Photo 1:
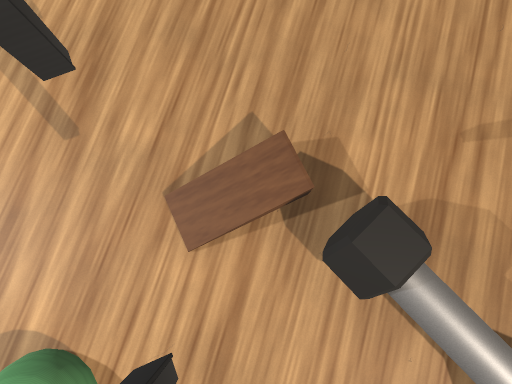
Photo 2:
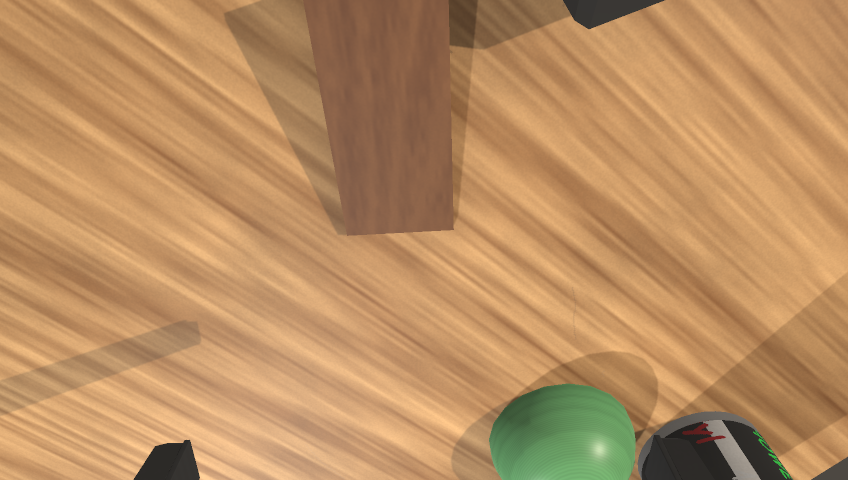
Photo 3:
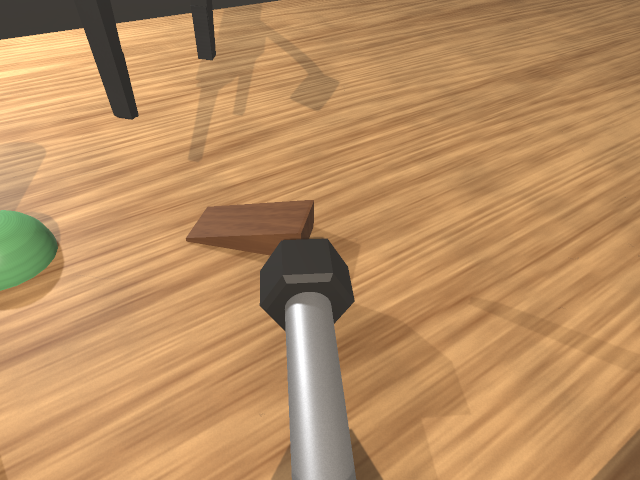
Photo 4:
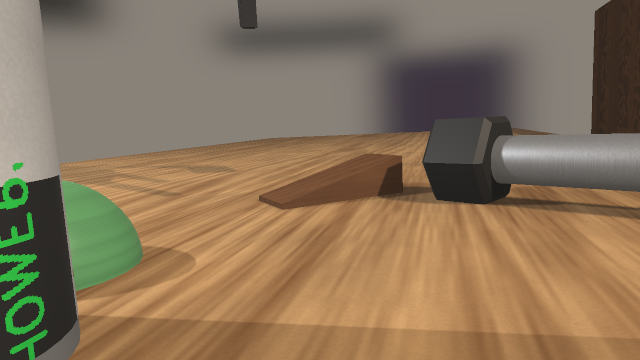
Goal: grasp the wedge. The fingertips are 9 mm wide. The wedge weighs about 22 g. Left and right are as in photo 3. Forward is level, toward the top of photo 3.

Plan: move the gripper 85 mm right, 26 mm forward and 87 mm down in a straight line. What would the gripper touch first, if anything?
The wedge
